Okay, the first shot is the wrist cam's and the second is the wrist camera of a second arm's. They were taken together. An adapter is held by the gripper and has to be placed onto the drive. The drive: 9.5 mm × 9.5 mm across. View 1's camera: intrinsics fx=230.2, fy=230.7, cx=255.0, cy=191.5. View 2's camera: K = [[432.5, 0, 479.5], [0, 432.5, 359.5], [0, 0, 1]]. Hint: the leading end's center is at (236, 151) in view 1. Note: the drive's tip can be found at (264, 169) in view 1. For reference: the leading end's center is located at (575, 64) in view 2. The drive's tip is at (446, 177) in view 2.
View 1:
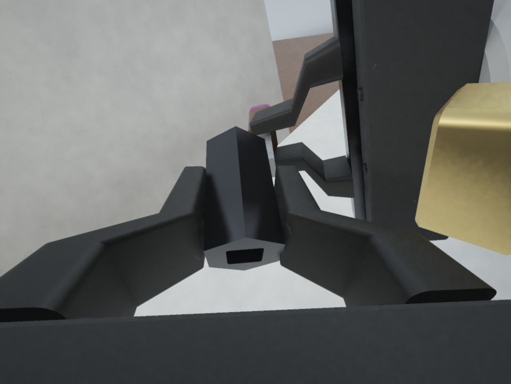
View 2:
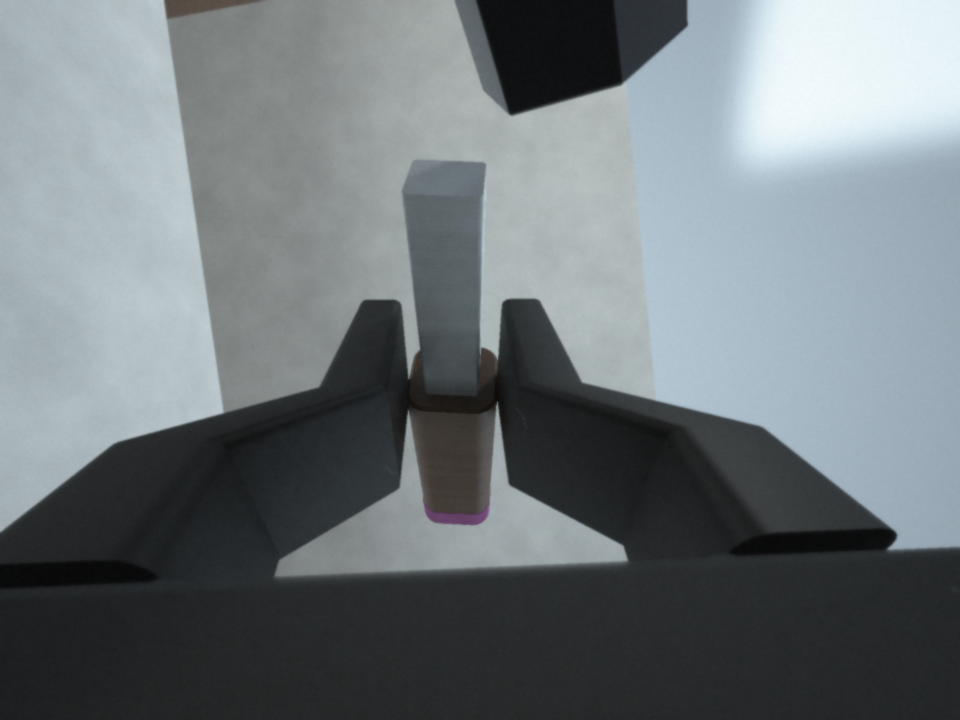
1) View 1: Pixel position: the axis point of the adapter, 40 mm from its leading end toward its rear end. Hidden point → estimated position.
(244, 254)
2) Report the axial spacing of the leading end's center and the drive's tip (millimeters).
10.1 mm
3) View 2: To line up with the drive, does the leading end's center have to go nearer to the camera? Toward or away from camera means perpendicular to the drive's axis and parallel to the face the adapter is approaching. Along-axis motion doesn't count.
yes
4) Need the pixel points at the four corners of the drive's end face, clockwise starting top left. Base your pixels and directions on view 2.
(413, 159), (486, 162), (483, 197), (400, 193)
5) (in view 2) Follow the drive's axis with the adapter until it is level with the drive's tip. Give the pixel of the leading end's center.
(562, 153)
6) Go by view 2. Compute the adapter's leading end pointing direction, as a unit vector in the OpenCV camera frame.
[0.34, 0.62, 0.70]
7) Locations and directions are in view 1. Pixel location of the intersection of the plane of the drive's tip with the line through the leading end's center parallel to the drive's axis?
(238, 141)
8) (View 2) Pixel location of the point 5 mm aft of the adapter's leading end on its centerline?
(567, 13)
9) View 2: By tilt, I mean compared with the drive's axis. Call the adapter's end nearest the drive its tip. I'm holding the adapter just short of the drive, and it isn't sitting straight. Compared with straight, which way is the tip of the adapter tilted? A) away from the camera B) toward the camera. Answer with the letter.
A
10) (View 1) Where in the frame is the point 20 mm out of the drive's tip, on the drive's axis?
(266, 194)
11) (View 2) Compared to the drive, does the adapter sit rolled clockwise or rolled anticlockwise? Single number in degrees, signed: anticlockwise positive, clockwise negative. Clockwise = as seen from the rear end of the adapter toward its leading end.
-13
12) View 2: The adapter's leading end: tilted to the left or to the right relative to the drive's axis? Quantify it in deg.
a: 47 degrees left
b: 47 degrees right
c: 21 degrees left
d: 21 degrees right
d
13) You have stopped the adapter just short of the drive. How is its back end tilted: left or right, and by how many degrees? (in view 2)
Left, 21°
